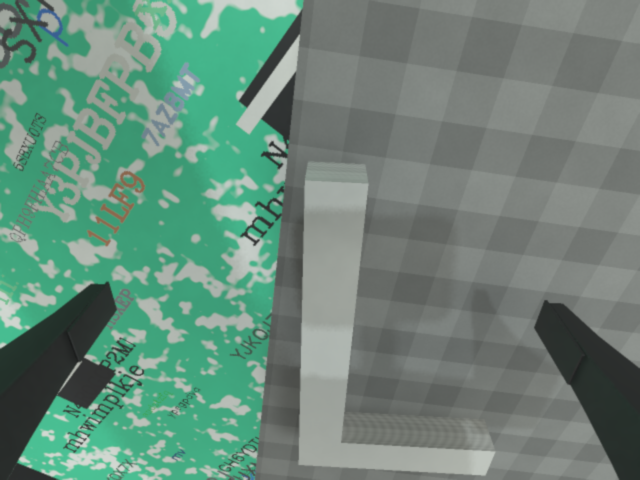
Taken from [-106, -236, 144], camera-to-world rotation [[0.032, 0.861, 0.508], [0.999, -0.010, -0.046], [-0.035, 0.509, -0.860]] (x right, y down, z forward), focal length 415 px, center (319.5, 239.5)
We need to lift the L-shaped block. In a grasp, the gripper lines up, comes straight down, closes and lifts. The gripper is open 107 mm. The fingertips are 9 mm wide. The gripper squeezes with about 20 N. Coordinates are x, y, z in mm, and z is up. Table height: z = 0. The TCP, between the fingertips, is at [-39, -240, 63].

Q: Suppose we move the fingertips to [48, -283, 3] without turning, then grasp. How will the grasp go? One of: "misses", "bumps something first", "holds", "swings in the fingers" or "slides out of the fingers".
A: holds
